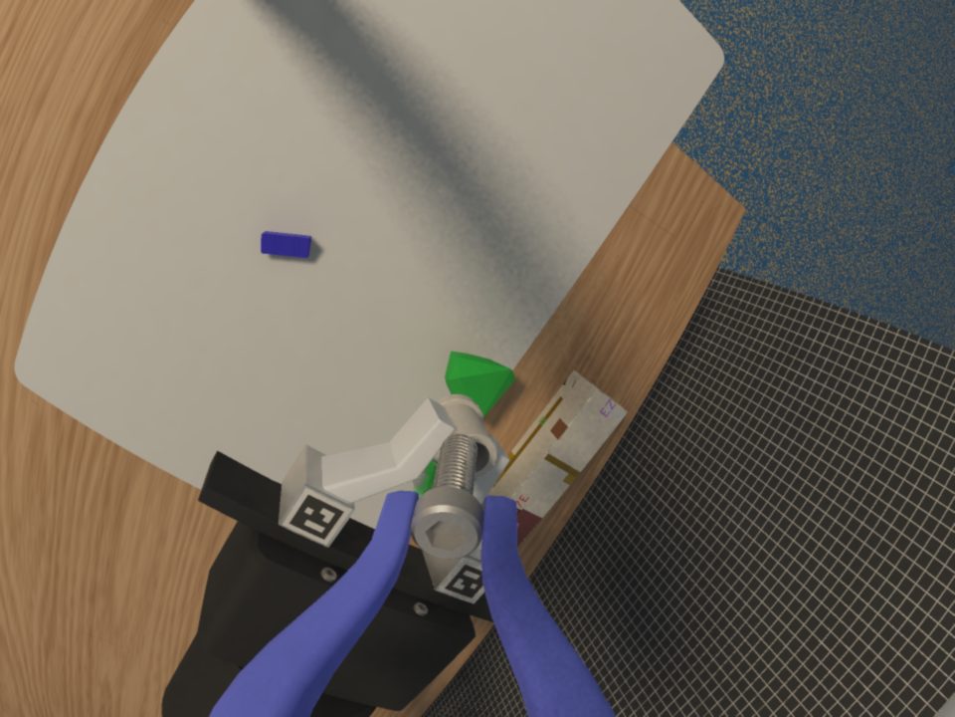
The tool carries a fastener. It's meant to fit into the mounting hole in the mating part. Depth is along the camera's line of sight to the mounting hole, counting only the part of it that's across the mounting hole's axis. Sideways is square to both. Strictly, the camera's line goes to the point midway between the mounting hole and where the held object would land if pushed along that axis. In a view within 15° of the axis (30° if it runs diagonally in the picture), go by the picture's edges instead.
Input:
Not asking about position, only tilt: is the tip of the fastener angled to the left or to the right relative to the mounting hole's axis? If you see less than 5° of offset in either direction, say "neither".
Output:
Right
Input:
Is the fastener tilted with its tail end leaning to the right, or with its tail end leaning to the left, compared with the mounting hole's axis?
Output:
Left
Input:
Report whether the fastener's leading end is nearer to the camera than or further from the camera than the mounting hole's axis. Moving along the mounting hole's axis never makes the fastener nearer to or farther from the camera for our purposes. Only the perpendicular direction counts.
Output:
Nearer
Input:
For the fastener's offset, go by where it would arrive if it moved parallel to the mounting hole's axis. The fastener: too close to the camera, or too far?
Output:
Too close
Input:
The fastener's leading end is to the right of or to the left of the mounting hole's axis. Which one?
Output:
Left
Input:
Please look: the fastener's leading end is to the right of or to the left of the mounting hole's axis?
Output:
Left
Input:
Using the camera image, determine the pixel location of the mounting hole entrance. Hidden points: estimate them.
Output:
(472, 458)
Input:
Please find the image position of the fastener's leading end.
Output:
(459, 448)
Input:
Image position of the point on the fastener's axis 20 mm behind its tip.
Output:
(452, 491)
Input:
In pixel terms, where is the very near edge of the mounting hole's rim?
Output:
(465, 444)
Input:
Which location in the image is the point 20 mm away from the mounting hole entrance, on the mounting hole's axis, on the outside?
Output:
(491, 497)
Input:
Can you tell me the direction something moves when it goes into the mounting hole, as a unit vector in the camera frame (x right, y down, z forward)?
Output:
[-0.25, -0.34, 0.91]
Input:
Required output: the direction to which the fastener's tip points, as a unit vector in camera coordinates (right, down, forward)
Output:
[0.05, -0.37, 0.93]
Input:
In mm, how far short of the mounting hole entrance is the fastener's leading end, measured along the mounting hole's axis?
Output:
5.3 mm
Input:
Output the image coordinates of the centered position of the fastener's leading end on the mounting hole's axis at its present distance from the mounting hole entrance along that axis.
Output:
(476, 467)
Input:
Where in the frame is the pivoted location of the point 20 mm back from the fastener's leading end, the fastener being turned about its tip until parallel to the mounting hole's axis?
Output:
(478, 489)
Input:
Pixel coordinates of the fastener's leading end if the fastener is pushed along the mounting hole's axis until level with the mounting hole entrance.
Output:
(455, 438)
